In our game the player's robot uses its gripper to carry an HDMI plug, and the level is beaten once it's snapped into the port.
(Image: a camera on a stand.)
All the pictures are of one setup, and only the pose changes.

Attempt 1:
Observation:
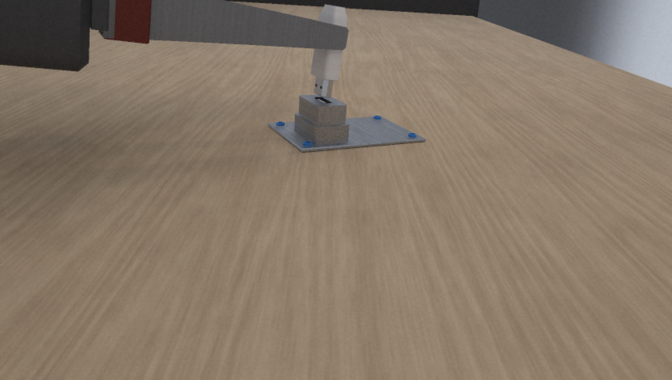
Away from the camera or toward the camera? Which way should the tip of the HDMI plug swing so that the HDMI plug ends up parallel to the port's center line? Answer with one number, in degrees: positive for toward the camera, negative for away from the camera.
-3
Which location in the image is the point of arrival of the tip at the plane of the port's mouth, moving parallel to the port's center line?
(321, 98)
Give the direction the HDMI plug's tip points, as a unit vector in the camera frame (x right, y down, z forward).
[-0.16, 0.94, 0.31]

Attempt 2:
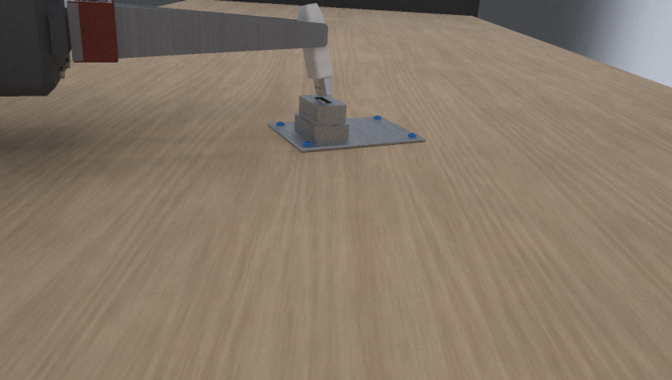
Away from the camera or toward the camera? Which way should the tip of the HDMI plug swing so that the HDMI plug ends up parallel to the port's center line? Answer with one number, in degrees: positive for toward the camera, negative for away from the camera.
-6
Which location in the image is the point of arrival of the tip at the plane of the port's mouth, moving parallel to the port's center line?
(323, 100)
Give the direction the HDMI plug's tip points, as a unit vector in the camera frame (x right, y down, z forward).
[0.16, 0.95, 0.27]
